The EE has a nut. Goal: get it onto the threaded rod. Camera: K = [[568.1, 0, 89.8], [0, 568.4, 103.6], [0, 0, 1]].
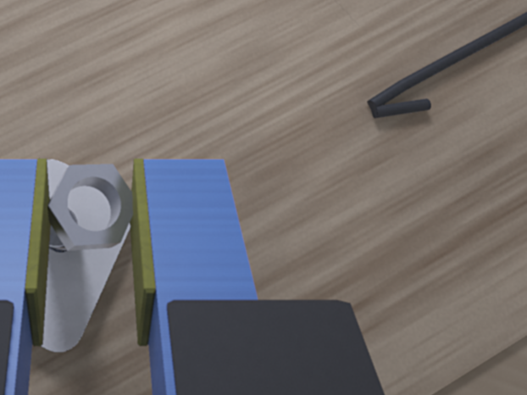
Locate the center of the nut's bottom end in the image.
[85, 211]

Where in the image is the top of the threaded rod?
[56, 225]

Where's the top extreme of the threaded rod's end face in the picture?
[57, 204]

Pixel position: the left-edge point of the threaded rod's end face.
[35, 225]

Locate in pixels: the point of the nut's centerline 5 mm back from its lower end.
[92, 205]

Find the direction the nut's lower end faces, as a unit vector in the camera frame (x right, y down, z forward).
[-0.21, 0.36, 0.91]

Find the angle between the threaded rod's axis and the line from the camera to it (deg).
6.3°

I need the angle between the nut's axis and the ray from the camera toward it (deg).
15.8°

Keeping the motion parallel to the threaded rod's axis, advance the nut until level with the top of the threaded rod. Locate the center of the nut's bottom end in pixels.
[86, 216]

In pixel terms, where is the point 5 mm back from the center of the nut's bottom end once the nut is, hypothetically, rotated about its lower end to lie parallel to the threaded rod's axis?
[85, 207]

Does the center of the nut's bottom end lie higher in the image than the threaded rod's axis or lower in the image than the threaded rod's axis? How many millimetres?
higher, 1.6 mm

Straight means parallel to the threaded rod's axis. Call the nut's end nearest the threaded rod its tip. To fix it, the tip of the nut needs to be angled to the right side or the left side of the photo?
It needs to be angled to the right side.

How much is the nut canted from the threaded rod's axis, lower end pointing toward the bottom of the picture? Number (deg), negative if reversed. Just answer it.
4.0

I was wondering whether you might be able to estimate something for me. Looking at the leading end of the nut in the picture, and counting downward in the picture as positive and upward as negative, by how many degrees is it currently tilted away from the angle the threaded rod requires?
+4.0°

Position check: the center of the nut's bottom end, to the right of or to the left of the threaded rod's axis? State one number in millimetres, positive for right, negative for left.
5.4

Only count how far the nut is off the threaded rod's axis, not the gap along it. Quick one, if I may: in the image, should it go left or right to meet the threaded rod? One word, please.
left
